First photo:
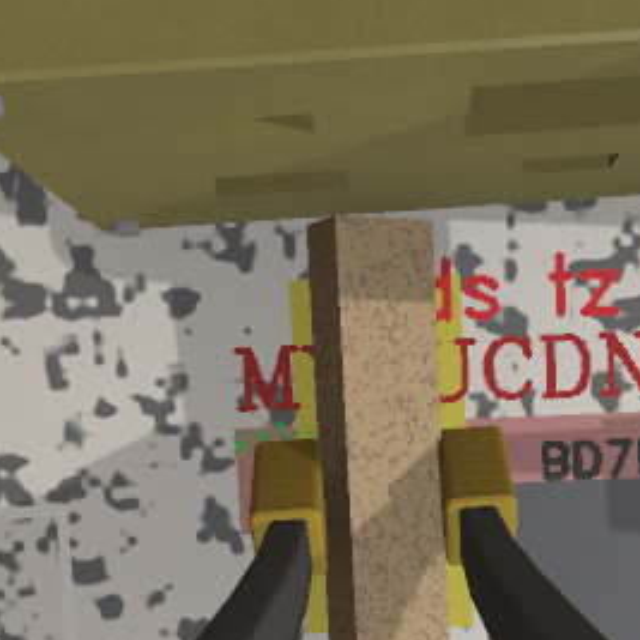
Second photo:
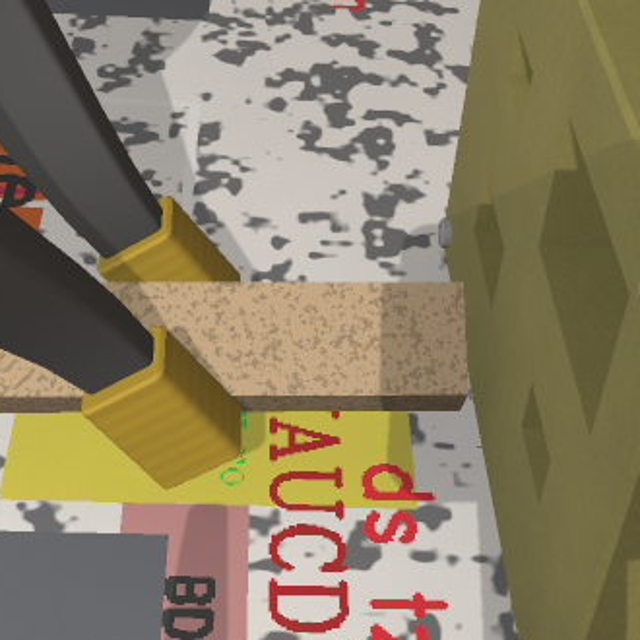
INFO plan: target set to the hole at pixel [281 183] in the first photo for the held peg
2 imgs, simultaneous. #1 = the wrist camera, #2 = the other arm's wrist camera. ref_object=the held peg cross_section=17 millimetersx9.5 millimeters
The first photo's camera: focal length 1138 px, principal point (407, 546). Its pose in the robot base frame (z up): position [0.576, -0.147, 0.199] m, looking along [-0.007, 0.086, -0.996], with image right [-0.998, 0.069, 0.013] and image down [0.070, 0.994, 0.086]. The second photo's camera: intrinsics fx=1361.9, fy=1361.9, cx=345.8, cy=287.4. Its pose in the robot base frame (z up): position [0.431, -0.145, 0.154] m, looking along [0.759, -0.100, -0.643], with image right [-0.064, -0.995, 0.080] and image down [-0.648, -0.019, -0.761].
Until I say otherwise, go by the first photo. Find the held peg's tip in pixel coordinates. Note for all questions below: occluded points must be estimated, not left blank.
(369, 222)

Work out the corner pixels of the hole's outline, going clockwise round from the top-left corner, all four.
(207, 178), (346, 169), (349, 188), (220, 197)

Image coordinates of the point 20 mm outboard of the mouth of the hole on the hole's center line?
(291, 323)

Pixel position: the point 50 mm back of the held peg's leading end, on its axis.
(384, 542)

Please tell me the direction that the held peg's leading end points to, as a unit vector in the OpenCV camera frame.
[-0.04, -0.99, -0.13]

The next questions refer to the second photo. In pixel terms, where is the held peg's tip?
(461, 347)

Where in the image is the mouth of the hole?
(488, 239)

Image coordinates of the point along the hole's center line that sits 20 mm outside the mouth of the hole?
(355, 236)

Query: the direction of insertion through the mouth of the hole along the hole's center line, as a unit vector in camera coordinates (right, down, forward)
[0.99, 0.02, 0.10]

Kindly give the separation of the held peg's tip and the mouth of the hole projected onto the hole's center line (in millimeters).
4.2 mm

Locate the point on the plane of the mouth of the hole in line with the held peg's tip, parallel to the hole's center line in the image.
(489, 347)

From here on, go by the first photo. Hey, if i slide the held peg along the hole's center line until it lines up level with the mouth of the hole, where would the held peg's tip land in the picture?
(367, 194)

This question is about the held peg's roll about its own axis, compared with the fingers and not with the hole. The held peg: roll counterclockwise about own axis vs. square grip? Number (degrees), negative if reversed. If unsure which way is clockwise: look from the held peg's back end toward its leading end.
-30.6

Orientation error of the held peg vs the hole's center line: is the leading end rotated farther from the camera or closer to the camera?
closer

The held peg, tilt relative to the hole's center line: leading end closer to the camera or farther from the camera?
closer

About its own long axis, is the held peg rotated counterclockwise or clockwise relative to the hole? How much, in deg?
clockwise, 30.7 degrees

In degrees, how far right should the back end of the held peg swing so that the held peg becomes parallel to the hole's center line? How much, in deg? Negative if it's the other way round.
1.3

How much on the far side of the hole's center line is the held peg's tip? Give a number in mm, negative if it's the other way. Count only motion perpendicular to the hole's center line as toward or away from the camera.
10.2

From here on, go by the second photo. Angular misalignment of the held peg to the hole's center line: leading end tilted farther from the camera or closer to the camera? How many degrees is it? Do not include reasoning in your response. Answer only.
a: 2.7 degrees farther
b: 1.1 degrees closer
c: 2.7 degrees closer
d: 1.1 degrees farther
c

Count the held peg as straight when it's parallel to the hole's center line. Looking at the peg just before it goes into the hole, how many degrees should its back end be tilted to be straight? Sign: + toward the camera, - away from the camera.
+2.7°
